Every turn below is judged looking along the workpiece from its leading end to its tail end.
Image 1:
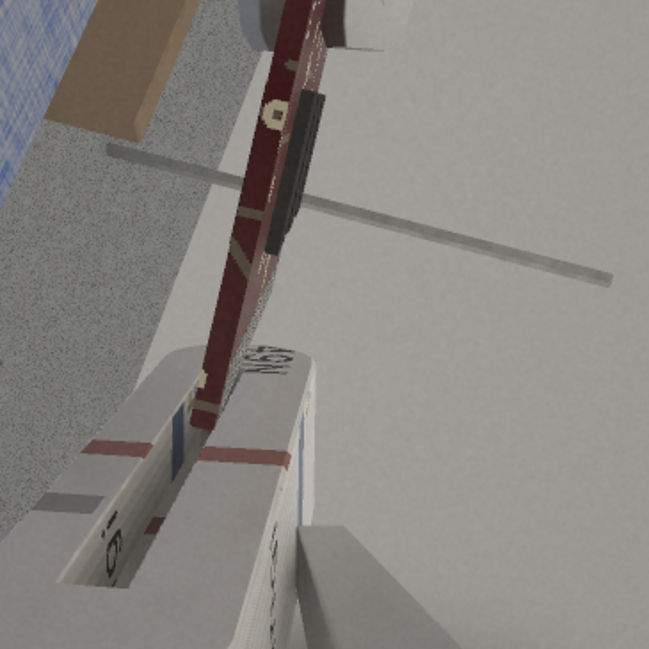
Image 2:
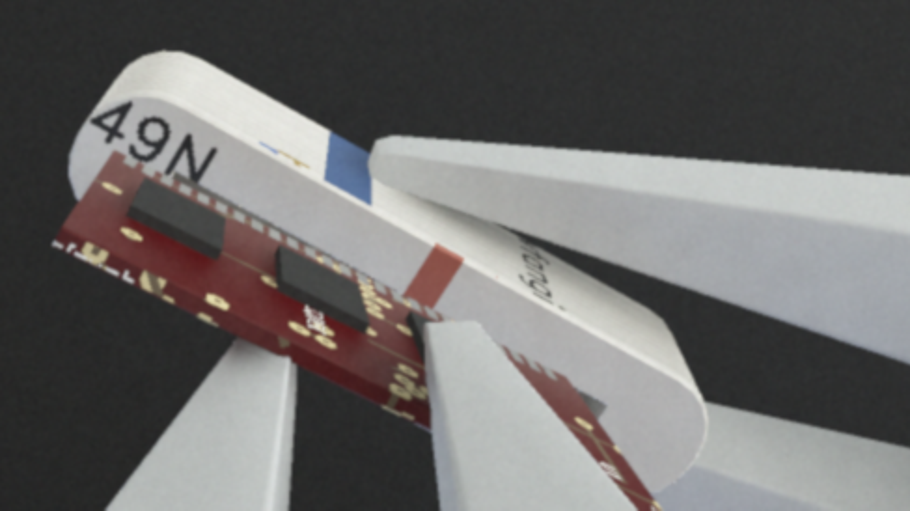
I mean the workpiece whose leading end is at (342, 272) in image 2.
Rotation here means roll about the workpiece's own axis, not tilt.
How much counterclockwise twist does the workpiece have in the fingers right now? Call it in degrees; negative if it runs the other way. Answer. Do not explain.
+30
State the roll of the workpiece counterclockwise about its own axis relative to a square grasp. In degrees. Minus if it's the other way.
+30
